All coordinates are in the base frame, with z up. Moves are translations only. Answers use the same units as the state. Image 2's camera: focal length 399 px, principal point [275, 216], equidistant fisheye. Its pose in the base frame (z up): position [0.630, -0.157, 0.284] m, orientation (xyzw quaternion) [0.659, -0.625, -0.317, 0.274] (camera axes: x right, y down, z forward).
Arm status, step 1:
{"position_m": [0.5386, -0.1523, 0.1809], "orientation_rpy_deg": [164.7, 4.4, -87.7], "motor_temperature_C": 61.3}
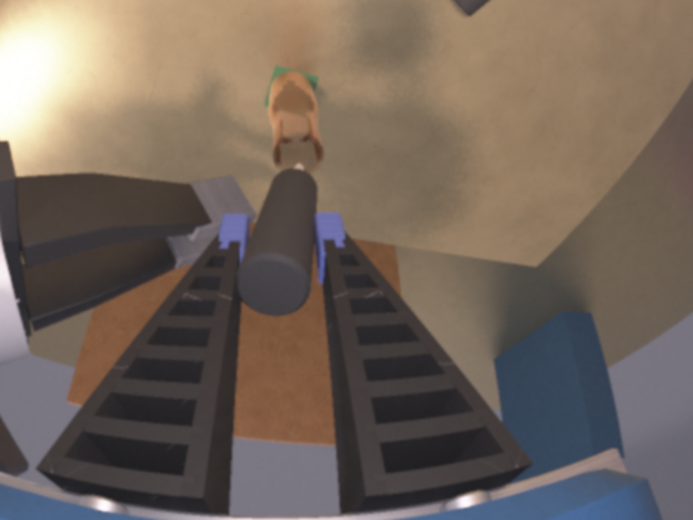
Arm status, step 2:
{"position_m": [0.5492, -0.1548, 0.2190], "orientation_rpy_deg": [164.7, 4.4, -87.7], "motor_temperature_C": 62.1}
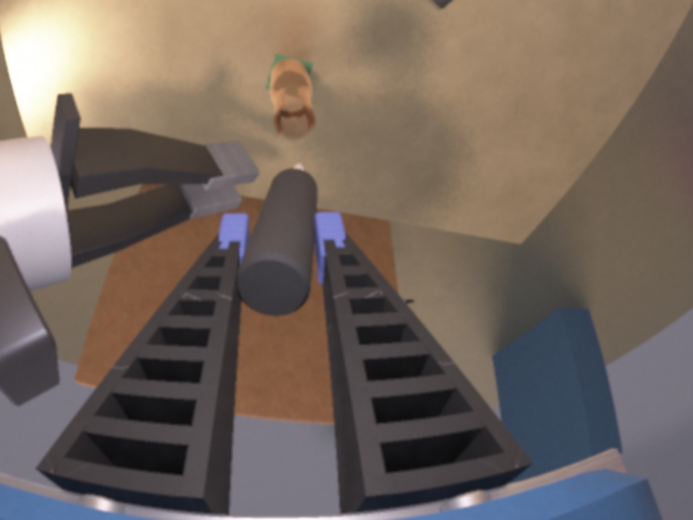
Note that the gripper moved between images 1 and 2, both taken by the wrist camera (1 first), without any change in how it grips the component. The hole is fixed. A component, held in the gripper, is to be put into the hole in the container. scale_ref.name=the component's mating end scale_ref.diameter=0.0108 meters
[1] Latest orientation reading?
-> [164.7, 4.4, -87.7]
